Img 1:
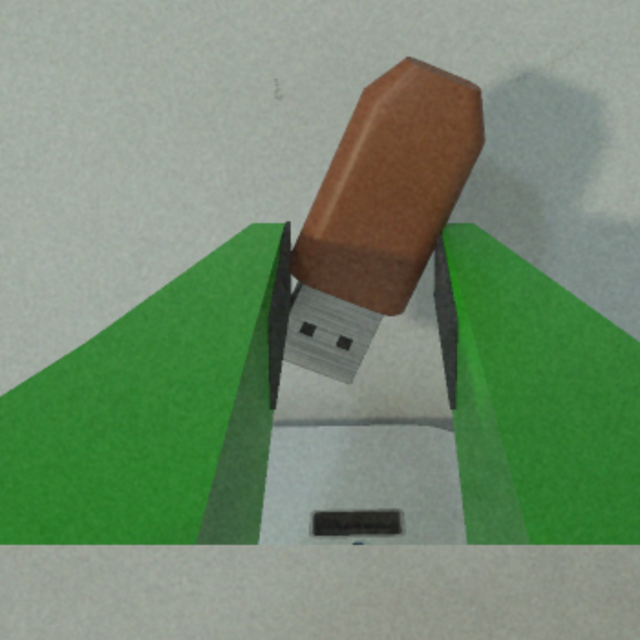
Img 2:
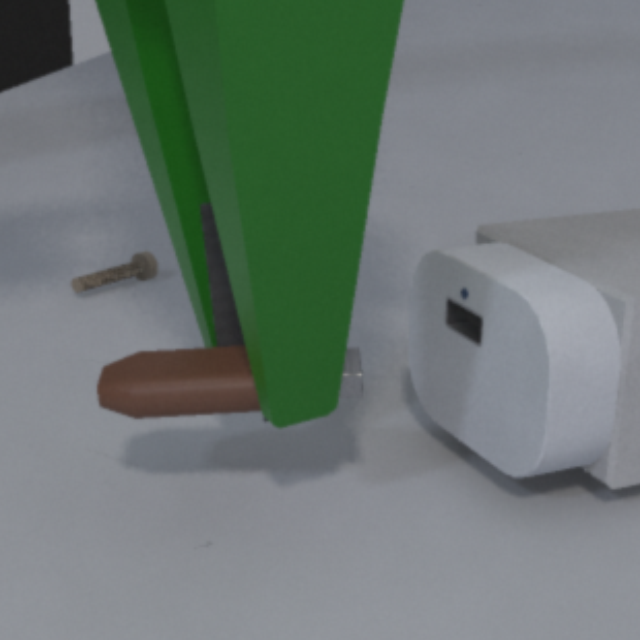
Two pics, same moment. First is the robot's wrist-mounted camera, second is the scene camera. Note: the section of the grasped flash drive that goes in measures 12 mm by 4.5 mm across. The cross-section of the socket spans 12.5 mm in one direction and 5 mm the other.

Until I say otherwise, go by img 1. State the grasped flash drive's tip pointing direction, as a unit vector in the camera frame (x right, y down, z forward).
[-0.39, 0.88, 0.27]
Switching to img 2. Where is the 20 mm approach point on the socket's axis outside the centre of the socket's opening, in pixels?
(366,334)
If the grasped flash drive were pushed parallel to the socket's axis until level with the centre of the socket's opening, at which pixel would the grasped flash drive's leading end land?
(479,353)
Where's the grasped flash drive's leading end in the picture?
(361,371)
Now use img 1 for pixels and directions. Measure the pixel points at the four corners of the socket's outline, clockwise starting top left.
(313,512), (400,510), (402,534), (312,536)
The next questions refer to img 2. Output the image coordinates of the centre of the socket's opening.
(463,321)
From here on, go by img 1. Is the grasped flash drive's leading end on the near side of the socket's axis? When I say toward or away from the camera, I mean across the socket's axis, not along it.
No
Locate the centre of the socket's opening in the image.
(357,523)
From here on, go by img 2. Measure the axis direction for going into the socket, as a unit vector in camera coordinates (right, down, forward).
[0.89, -0.16, 0.43]
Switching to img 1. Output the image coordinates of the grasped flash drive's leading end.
(310,363)
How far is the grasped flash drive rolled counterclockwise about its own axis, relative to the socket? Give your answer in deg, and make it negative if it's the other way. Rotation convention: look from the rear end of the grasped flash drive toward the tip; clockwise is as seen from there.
-1.4
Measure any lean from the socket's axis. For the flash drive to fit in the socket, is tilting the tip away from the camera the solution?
Yes
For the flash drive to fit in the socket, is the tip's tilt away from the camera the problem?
No
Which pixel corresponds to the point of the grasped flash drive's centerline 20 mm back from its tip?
(367,238)
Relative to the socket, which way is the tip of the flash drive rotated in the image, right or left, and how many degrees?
Left, 23.6 degrees
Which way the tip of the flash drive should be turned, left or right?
It should be turned to the right.
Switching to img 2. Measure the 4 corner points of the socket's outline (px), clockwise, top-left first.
(447,298), (482,318), (480,345), (446,324)
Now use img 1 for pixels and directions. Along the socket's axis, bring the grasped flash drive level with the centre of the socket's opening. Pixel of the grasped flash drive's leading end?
(313,505)
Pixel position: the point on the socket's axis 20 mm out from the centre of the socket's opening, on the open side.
(356,404)
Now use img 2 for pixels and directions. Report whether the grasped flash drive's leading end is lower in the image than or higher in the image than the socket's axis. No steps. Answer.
Lower
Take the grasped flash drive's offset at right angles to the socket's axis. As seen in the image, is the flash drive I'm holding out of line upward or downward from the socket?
downward
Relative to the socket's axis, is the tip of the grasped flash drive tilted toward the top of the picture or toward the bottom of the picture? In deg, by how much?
5.1 degrees down
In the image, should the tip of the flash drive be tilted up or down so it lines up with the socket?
up
